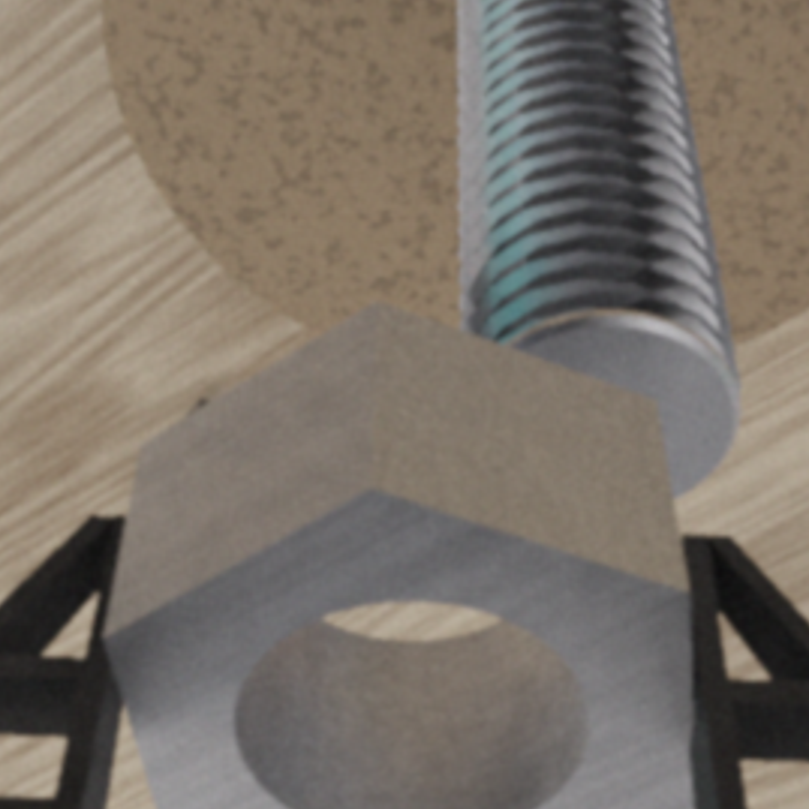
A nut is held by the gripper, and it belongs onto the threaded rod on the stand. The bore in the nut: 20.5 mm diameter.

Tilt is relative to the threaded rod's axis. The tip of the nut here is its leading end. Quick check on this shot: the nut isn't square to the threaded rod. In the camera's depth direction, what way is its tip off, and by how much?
Away from the camera, 3°
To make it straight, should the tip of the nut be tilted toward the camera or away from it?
The tip should be tilted 3° toward the camera.
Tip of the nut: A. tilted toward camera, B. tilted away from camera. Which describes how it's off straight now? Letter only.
B
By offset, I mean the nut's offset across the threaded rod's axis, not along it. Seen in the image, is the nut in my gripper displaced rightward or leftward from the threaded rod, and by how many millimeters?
Leftward, 13.0 mm
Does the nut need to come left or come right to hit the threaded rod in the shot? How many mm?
Right, 13.0 mm
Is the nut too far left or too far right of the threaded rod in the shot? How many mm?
Left, 13.0 mm
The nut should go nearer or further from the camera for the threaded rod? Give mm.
Further, 1.5 mm.
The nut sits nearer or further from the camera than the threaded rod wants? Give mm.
Nearer, 1.5 mm.
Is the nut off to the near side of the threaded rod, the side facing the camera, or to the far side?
near
